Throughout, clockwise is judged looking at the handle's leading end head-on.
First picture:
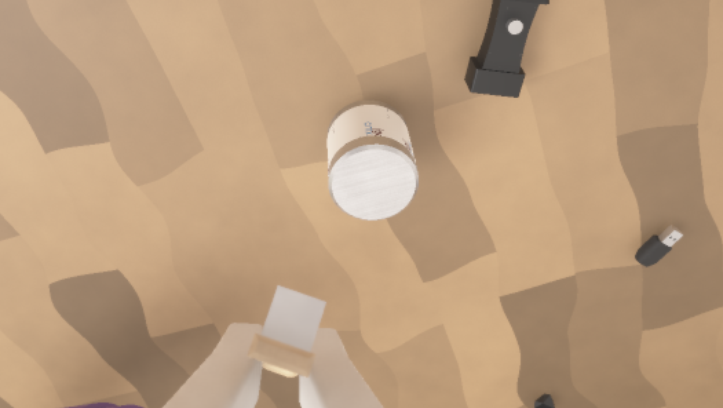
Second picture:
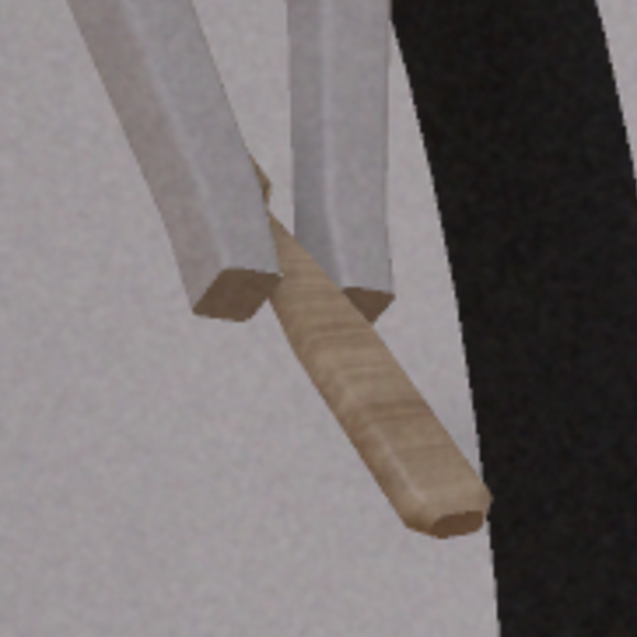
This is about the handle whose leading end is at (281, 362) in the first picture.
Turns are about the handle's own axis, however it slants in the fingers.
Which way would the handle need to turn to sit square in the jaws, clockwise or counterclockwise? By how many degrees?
Clockwise, 16°
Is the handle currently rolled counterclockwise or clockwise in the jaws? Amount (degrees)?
Counterclockwise, 16°
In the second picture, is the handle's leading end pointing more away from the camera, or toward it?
Toward
